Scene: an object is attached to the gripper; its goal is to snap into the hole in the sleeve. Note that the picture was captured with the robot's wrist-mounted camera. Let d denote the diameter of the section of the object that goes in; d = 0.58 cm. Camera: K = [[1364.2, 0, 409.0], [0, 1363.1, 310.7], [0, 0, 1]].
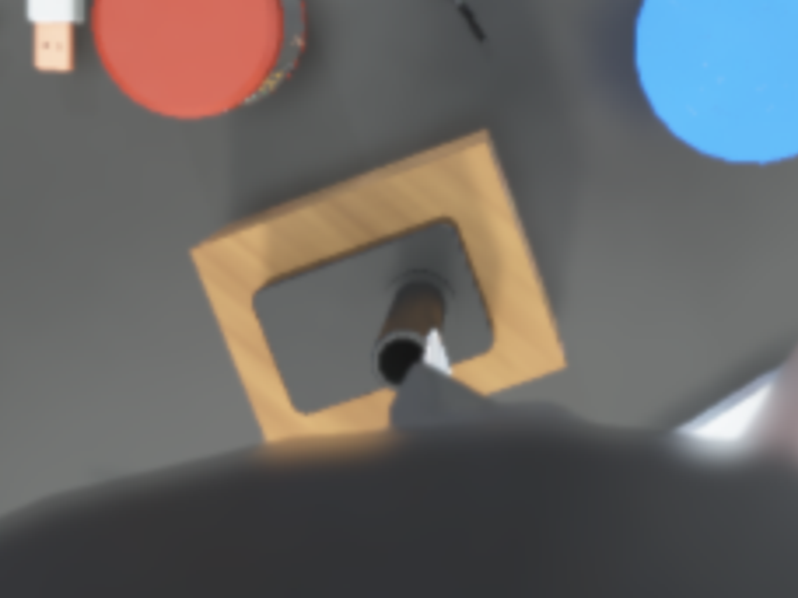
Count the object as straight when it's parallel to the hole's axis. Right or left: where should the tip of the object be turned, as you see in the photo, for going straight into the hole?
right

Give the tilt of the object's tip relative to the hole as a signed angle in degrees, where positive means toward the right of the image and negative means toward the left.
-3°

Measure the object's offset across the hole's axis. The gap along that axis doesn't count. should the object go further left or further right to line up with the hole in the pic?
further left

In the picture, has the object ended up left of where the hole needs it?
No

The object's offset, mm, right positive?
8 mm

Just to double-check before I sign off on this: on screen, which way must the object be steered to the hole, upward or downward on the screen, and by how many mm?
Downward, 15 mm
